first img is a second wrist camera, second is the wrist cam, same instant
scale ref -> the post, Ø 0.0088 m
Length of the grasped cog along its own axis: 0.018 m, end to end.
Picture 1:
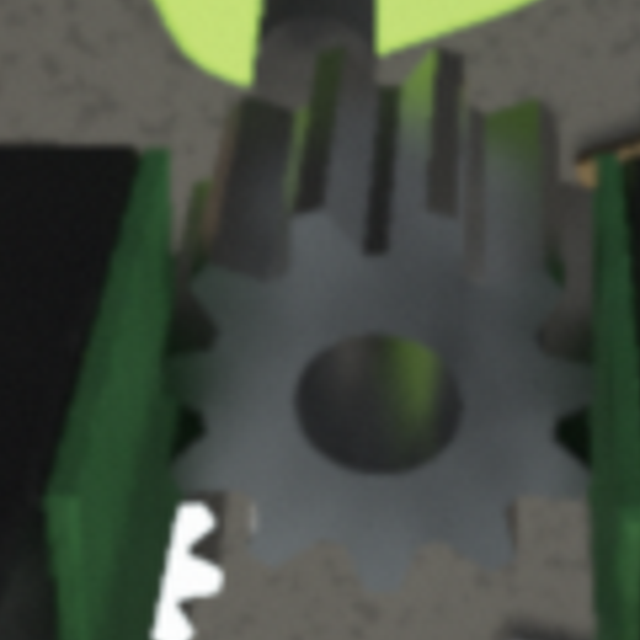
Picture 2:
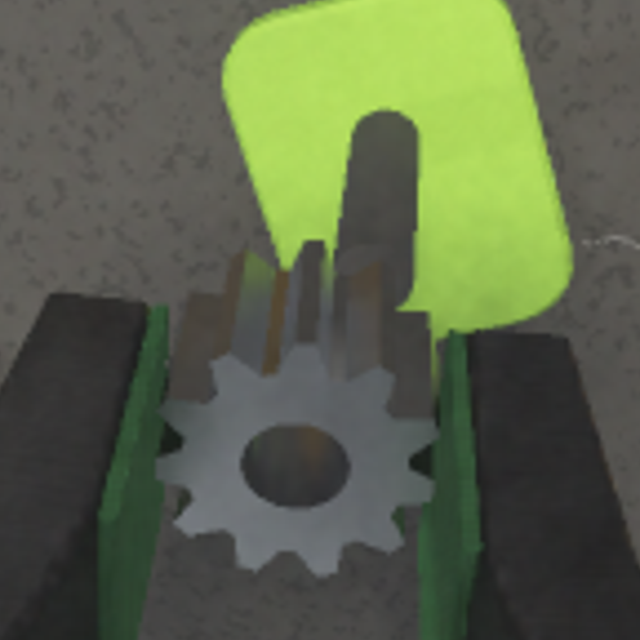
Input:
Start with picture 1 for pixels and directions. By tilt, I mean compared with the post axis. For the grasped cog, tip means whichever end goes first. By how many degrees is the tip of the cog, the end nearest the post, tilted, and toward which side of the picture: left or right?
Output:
2° to the right

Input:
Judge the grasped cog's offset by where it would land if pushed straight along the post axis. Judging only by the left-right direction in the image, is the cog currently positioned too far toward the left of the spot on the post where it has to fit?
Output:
No

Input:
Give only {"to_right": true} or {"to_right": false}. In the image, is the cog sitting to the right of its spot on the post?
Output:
{"to_right": true}
